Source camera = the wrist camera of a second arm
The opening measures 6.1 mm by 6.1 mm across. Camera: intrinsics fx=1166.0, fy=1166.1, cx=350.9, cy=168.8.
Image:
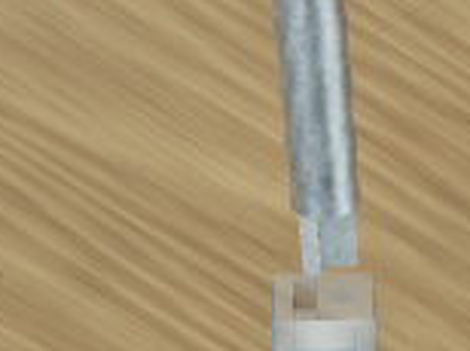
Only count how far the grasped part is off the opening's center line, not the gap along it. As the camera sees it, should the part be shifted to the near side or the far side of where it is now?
the near side

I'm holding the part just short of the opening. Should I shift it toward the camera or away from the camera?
I should shift it toward the camera.

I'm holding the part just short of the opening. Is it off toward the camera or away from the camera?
It's off away from the camera.

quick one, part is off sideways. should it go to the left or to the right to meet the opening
to the left

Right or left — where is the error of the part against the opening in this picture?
Right

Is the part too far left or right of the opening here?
right

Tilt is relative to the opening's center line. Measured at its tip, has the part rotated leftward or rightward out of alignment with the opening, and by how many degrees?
Rightward, 4°
